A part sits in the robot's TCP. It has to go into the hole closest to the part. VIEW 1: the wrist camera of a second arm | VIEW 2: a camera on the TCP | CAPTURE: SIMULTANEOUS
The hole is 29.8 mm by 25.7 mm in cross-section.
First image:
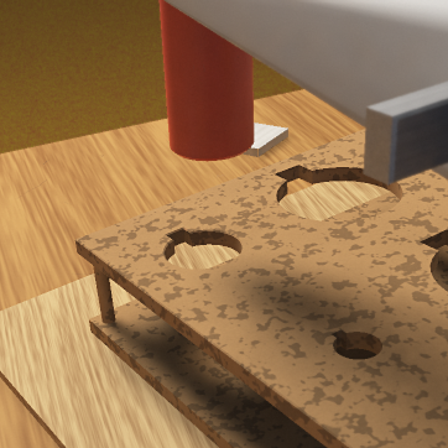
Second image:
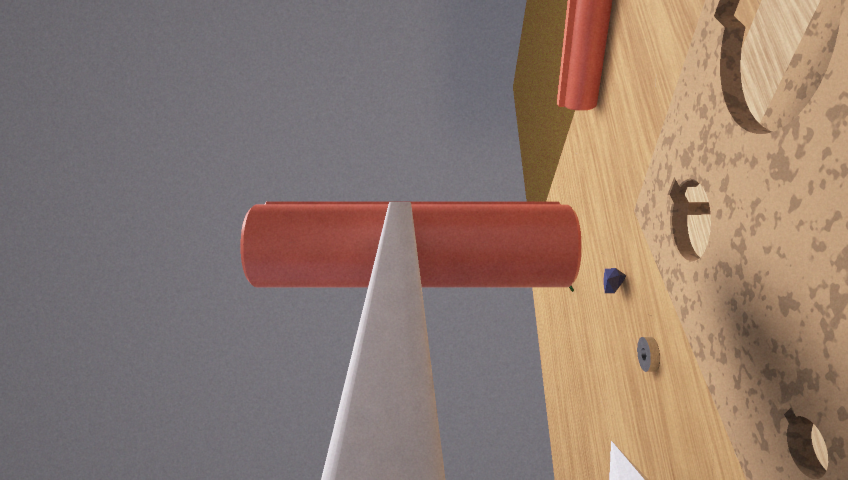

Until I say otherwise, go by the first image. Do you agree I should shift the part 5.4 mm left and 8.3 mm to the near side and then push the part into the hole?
Not yet. That move goes the wrong way. Move the part 5.4 mm left and 8.3 mm to the far side. Then push it straight in.
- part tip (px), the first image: (211, 146)
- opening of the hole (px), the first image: (202, 248)
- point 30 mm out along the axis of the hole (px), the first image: (195, 165)
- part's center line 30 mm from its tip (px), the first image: (207, 46)
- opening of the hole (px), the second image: (688, 220)
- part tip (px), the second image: (570, 245)
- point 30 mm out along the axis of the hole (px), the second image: (593, 223)
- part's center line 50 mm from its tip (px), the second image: (406, 245)
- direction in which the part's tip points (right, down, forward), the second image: [1.00, 0.00, 0.00]
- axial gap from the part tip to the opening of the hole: 39.3 mm
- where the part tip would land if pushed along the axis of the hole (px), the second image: (700, 243)
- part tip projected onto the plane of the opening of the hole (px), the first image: (220, 259)

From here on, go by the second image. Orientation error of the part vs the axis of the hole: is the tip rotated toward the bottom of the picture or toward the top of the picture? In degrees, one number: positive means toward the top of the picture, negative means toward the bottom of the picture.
-1.3

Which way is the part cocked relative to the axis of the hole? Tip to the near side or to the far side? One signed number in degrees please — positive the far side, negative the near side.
+1.4
